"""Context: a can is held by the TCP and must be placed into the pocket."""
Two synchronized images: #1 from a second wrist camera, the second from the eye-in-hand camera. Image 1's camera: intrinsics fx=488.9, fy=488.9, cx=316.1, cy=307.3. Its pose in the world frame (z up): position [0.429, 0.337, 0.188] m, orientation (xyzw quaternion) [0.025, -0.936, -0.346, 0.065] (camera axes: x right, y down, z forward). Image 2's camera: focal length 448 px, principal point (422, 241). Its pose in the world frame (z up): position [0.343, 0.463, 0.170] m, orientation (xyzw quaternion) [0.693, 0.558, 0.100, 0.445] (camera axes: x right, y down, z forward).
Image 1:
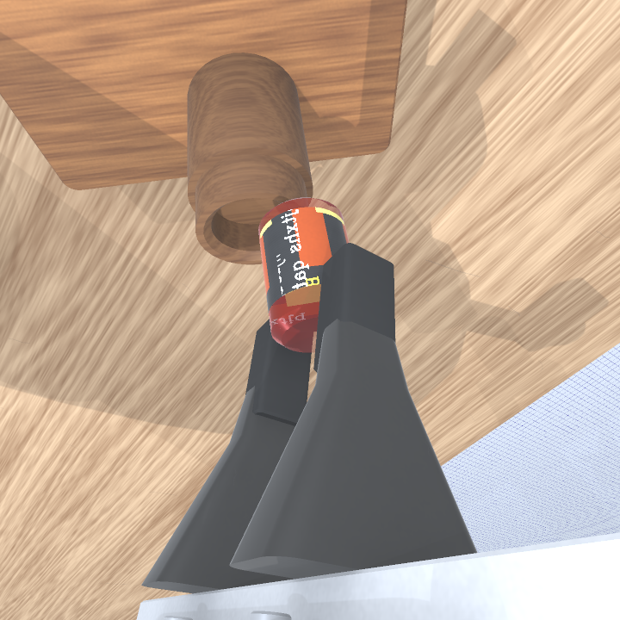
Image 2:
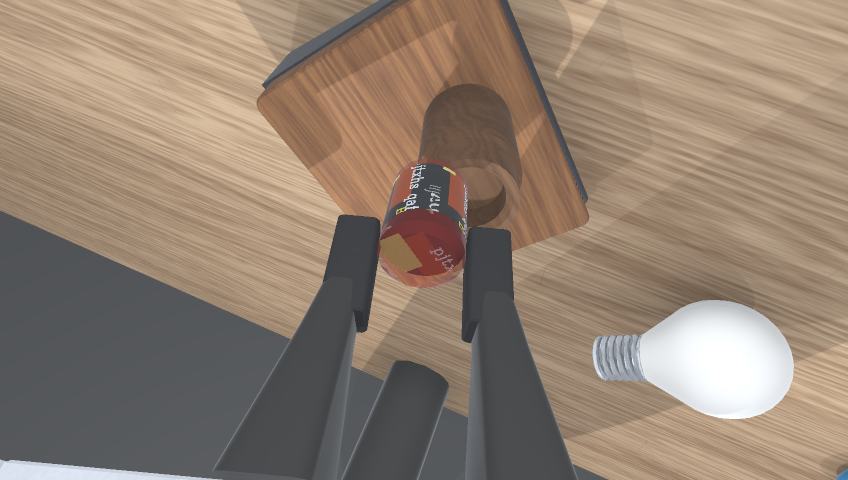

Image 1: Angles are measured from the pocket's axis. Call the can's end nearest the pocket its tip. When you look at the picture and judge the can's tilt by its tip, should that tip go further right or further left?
The tip should go further right.
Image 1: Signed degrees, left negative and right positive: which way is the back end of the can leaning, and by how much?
+2°
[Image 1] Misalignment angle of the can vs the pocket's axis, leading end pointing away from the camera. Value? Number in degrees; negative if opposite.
1
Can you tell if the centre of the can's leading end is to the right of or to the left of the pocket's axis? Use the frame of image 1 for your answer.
Right
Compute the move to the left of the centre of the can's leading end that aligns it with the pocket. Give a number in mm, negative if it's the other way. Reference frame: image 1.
11.9
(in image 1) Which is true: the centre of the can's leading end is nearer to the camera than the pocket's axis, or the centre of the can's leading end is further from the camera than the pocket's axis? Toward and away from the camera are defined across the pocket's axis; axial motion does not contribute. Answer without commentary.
Nearer
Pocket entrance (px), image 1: (254, 232)
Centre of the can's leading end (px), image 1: (300, 221)
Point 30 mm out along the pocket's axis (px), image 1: (263, 334)
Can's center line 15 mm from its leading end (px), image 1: (309, 271)
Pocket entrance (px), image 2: (469, 202)
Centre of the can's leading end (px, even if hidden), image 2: (430, 187)
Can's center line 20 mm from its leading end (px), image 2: (424, 230)
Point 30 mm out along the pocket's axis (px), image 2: (471, 271)
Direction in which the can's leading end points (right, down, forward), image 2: [0.09, -0.63, 0.77]
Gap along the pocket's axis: 3.6 mm
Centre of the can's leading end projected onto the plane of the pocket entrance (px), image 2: (431, 180)
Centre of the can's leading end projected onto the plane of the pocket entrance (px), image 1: (298, 210)
